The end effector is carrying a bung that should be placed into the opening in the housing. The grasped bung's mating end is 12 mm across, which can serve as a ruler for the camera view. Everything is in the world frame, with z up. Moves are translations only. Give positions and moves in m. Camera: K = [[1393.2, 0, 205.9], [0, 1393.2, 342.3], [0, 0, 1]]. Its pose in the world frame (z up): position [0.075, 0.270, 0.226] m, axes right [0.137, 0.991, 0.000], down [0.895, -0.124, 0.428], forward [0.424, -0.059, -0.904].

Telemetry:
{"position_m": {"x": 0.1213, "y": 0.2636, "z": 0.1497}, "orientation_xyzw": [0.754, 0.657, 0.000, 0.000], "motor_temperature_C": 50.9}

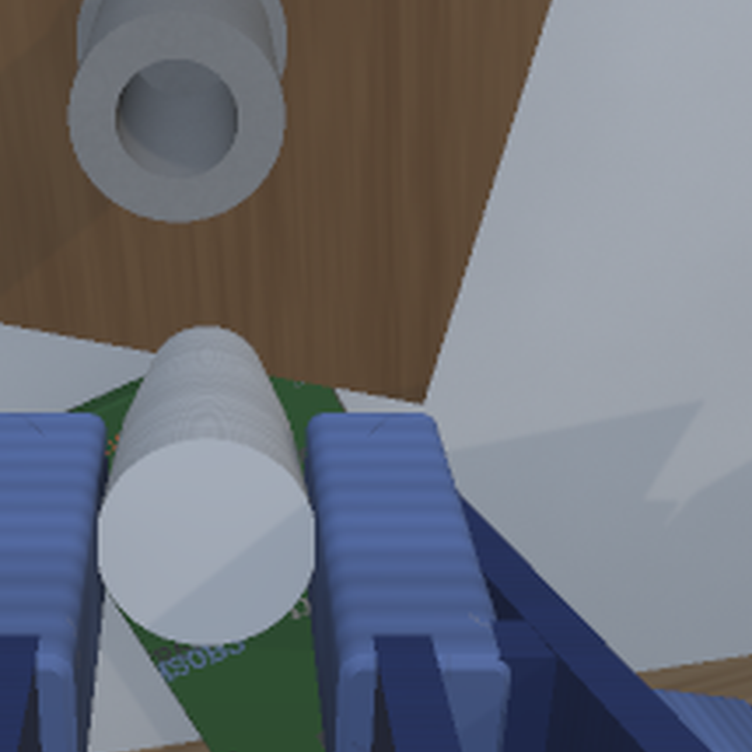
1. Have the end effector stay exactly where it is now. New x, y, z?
{"x": 0.1213, "y": 0.2636, "z": 0.1497}

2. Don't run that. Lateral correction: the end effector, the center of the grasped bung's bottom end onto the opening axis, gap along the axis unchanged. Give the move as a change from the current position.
{"x": -0.0100, "y": -0.0017, "z": 0.0000}

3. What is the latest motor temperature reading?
50.9 C
